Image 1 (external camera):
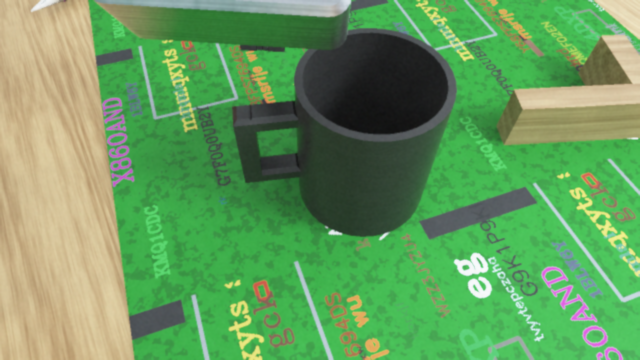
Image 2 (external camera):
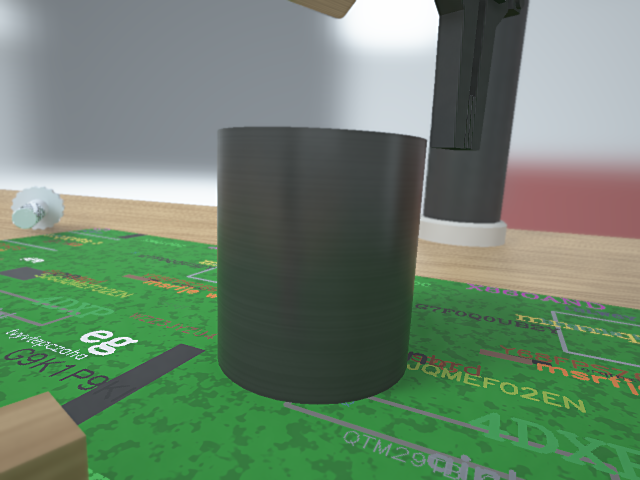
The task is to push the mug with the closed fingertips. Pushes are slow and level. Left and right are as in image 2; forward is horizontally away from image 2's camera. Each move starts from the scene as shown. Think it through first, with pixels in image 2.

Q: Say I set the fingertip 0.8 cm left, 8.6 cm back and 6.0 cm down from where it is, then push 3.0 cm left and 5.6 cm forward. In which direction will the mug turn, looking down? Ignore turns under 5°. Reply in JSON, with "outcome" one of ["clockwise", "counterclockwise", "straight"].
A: Center of mass: (326, 260)
Path: (524, 441) to (352, 325)
The line of the push goes through the center of mass.
That leaves almost no lever to turn it.
Answer: {"outcome": "straight"}

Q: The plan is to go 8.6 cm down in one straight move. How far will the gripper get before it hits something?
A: Path of the gripper's tip: (455, 149) to (433, 359)
Height above the table: 7.6 cm to -1.1 cm
After 3.7 cm, a finger hits the mug at (413, 143).
Answer: About 3.7 cm

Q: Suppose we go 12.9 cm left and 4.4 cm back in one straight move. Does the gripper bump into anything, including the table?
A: Path of the gripper's tip: (455, 149) to (33, 120)
Height above the table: 7.6 cm to 7.6 cm
After 1.0 cm, a finger hits the mug at (407, 144).
Answer: Yes
